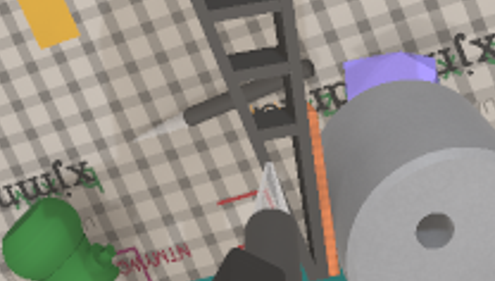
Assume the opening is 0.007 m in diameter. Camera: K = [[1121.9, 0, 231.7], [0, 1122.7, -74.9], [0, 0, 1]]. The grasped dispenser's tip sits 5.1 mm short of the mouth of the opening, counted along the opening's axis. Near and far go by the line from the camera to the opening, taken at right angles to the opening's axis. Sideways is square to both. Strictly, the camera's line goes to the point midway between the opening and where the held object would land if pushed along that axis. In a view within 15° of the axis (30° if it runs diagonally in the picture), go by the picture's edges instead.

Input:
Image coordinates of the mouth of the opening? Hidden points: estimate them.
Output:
(435, 231)
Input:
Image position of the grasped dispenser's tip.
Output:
(269, 165)
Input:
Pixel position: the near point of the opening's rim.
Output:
(427, 215)
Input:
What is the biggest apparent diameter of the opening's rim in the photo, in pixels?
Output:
40
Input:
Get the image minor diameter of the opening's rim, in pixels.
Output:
35
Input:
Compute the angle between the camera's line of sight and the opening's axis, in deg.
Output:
33
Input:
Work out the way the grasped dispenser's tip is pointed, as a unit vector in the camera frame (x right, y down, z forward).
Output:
[0.02, -0.15, 0.99]
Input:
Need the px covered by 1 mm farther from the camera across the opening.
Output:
5.0
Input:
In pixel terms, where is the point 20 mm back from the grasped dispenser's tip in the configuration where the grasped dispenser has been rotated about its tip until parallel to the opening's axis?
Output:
(291, 223)
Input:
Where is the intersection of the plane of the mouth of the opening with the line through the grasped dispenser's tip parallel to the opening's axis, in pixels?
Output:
(264, 152)
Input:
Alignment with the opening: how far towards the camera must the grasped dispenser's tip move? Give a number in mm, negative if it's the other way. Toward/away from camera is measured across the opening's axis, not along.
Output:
-28.5
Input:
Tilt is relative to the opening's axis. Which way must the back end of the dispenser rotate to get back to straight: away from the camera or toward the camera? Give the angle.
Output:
Away from the camera, 8°
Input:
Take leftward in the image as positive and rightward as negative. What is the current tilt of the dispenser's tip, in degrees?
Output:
-6°
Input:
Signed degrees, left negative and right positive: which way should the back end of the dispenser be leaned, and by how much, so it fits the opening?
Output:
+6°
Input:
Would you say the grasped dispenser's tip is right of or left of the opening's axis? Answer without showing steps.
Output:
left
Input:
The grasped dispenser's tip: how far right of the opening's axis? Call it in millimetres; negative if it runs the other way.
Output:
-19.9
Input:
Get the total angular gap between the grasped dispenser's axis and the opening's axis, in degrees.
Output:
10
